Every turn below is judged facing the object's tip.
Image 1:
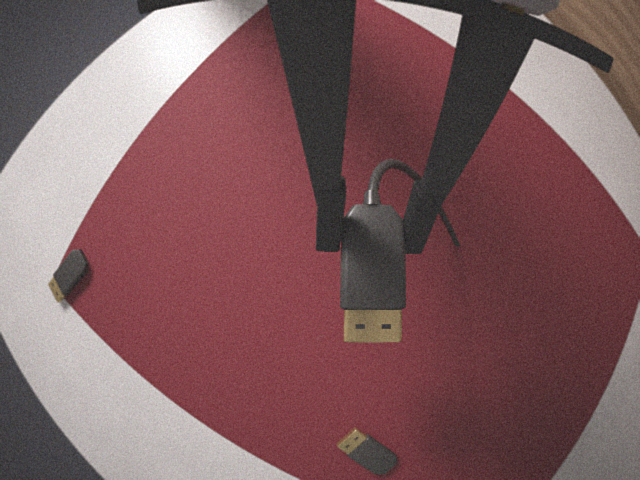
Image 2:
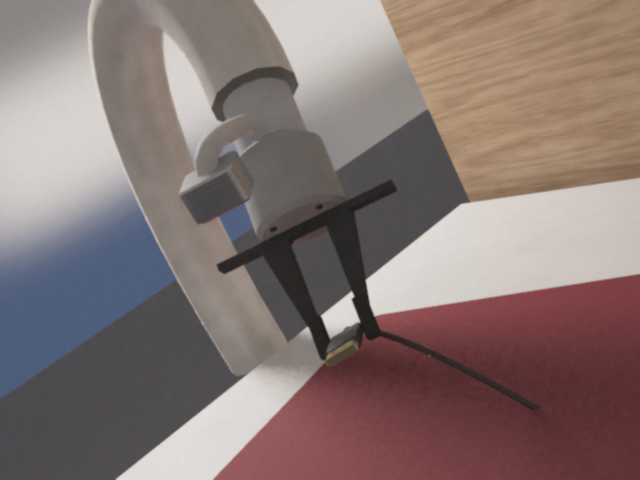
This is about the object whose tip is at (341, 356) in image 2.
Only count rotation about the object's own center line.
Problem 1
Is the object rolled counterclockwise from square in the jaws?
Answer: yes
